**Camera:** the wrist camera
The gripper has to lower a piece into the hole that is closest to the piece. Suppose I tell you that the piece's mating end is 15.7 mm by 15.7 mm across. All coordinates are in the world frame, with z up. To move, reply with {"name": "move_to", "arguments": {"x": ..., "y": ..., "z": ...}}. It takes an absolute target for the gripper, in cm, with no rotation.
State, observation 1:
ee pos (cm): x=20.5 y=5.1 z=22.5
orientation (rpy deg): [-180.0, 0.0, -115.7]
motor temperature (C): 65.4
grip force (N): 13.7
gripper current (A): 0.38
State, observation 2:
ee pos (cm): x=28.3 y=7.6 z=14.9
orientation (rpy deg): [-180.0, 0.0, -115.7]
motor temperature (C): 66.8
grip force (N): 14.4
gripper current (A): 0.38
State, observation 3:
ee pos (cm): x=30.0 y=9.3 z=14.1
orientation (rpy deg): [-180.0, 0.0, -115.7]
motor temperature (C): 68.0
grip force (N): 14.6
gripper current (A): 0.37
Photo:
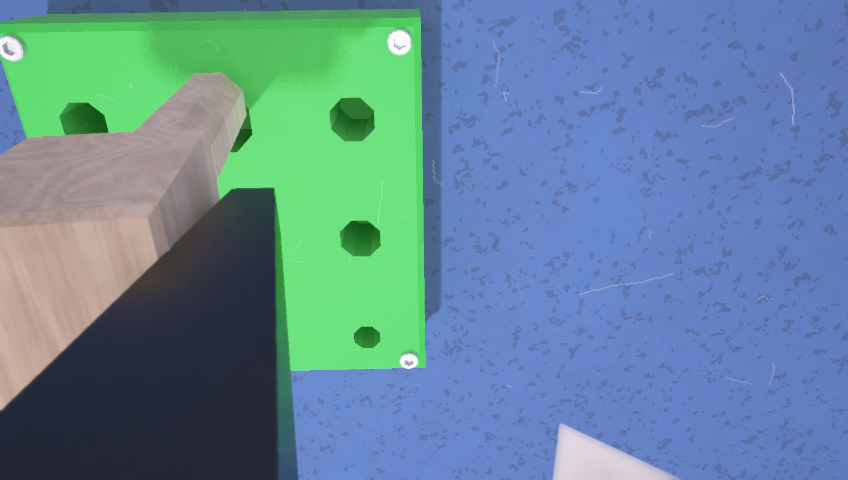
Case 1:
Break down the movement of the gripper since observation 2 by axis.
x=1.7 y=1.7 z=-0.8
